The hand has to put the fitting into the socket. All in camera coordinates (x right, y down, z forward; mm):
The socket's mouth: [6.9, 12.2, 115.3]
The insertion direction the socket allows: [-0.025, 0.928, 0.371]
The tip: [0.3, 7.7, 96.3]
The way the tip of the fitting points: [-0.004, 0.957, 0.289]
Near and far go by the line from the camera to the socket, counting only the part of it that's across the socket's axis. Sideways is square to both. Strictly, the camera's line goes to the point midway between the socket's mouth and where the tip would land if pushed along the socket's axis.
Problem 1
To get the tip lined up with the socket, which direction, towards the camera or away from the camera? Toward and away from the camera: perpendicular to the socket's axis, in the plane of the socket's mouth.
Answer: Away
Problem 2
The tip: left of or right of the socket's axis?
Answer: Left
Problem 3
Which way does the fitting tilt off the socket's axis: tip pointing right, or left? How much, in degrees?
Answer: 1.5° right
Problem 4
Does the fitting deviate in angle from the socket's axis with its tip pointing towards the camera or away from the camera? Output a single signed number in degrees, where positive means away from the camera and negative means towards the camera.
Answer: -4.9
